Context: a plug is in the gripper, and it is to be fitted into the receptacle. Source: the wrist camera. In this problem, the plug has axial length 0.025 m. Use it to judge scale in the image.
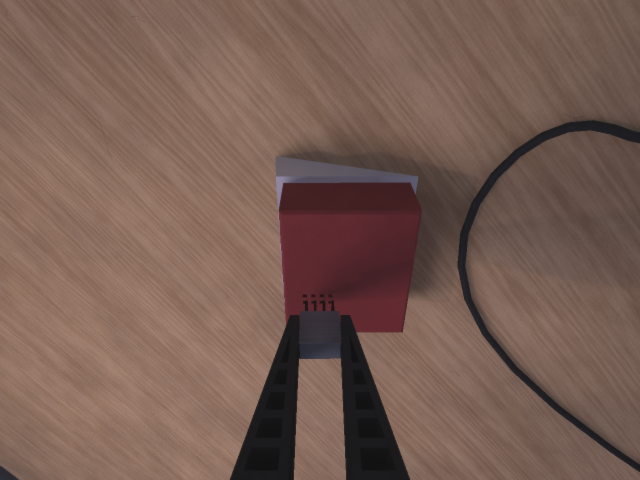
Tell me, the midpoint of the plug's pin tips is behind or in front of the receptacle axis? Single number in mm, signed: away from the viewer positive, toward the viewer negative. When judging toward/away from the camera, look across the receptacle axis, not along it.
-0.4
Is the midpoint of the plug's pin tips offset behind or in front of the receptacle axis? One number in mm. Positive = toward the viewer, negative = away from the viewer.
0.4
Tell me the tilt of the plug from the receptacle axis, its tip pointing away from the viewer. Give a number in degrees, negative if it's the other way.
2.7
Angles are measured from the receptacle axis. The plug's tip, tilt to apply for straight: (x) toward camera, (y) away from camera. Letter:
x
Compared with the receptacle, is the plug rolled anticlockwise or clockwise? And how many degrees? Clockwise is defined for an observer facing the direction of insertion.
0.0°
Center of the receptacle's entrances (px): (317,299)
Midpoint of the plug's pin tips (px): (319,304)
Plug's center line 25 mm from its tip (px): (320,350)
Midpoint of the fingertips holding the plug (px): (320,324)
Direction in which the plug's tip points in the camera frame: [-0.01, -0.52, 0.86]
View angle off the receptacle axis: 42.0°
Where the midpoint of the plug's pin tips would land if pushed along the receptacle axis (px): (319,298)
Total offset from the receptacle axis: 0.8 mm
